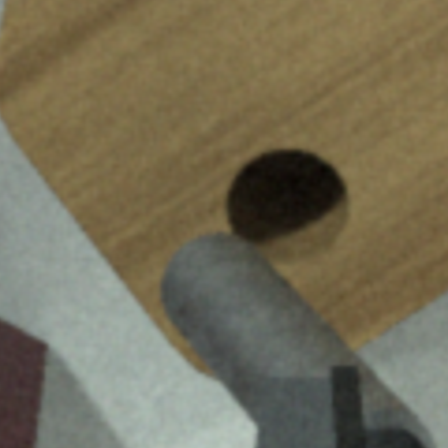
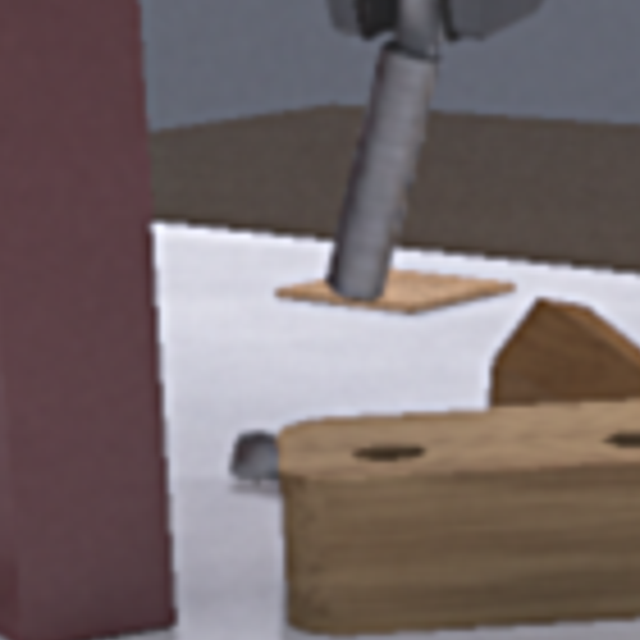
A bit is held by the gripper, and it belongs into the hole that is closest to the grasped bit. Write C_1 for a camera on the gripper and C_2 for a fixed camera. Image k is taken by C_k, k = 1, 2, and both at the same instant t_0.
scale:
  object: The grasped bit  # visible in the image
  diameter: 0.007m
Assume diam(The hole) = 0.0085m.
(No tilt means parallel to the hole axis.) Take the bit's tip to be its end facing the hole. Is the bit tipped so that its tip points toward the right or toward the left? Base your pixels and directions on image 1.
Its tip points toward the left.
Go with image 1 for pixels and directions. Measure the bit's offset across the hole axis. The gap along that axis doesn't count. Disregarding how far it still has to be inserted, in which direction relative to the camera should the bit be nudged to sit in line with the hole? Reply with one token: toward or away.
away
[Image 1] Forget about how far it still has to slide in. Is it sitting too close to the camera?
Yes
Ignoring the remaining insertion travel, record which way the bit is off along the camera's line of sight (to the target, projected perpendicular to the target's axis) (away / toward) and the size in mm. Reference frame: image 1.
Toward, 2.3 mm
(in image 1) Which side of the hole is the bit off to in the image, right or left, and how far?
Left, 5.3 mm
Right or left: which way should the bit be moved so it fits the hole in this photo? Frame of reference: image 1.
right
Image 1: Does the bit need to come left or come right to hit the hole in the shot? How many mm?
Right, 5.3 mm
